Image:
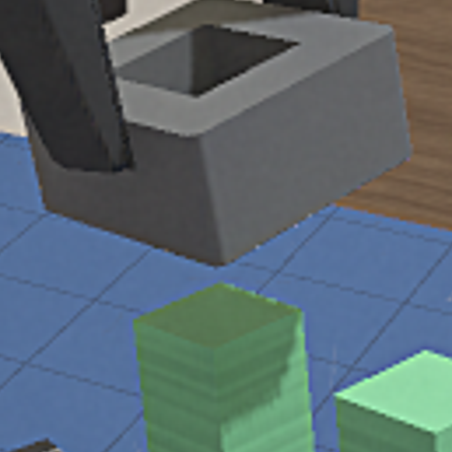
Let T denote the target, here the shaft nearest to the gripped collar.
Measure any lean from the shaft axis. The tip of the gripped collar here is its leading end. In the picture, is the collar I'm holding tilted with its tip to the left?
No
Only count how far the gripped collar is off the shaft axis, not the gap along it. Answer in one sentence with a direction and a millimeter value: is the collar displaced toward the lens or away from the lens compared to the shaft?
It is displaced 3.1 mm toward the lens.
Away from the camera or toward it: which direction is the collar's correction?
Away from the camera.
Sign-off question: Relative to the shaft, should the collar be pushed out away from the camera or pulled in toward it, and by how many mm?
Out away from the camera, 3.1 mm
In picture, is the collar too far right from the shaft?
Yes
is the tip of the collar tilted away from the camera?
yes
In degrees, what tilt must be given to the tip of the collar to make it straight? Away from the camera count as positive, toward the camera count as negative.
-4.7°
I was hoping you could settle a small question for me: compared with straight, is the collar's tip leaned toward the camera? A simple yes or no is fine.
No
